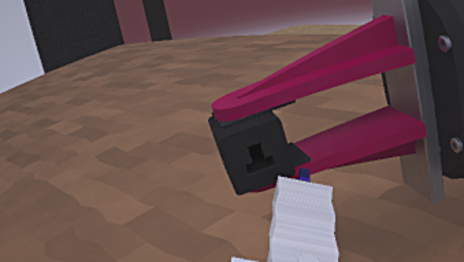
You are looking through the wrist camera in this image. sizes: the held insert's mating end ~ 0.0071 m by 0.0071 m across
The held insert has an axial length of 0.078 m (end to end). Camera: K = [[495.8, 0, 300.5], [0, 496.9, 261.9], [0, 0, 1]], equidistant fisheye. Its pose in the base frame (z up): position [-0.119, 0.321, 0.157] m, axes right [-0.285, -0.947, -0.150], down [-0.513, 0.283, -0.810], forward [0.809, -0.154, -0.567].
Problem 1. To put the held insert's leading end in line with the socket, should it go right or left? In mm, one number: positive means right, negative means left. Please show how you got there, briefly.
Leading end at [302, 178], socket at [258, 157]
Gap along the axis ≈ 1.5 mm
Pushed straight in, it lands at [301, 176]
Its miss has a component of 42.8 px right
Scale that way ≈ 3.39 px/mm
Offset = 42.8 / 3.39 = 12.6 mm
Final answer: -12.6
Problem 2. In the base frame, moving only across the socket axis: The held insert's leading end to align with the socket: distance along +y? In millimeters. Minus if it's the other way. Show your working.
Move right ≈ -12.6 mm, along [0.00, -0.99, -0.15]
Move down in the image ≈ -7.4 mm, along [0.01, 0.15, -0.99]
y: -12.6 × -0.99 + -7.4 × 0.15 = 11.4 mm
Final answer: 11.4
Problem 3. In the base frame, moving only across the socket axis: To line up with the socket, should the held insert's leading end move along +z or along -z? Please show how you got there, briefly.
Move right ≈ -12.6 mm, along [0.00, -0.99, -0.15]
Move down in the image ≈ -7.4 mm, along [0.01, 0.15, -0.99]
z: -12.6 × -0.15 + -7.4 × -0.99 = 9.2 mm
Final answer: +z
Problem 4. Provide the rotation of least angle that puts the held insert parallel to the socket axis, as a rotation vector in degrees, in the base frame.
[0, 2, 18]
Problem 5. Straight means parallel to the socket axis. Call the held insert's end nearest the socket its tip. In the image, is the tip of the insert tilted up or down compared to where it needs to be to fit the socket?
up
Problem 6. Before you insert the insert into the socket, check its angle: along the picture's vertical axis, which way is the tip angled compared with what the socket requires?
Up
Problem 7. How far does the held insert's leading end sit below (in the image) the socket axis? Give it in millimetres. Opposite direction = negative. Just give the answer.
7.4
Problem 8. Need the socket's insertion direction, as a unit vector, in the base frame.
[1.00, 0.00, 0.01]
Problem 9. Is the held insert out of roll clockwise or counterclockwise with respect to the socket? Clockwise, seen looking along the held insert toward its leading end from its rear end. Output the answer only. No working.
clockwise
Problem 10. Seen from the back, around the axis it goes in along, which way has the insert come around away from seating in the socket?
Clockwise
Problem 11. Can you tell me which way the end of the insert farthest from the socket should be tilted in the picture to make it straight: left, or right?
Right
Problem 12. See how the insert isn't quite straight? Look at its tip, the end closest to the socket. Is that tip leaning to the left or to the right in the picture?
Right
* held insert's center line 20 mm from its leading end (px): [302, 214]
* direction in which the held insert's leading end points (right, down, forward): [0.01, -0.61, 0.80]
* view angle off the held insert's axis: 28 degrees
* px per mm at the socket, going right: 3.5
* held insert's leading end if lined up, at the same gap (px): [259, 159]
